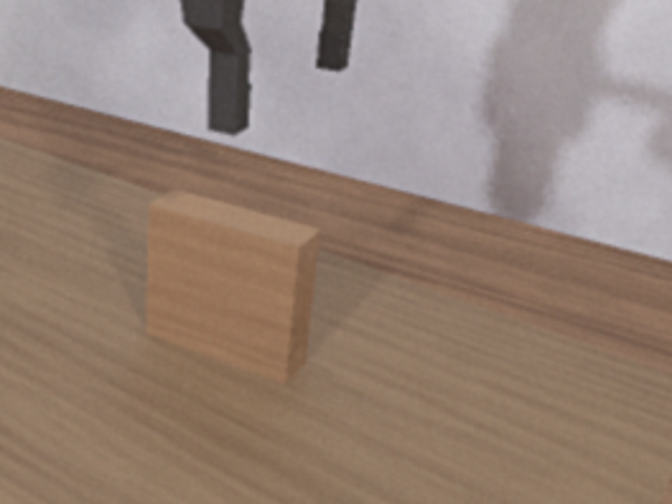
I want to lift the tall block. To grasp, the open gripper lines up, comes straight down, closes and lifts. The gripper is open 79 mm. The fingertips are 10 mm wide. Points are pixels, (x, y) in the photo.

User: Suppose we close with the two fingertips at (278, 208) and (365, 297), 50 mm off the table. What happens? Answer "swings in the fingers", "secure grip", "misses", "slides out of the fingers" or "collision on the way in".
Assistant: slides out of the fingers
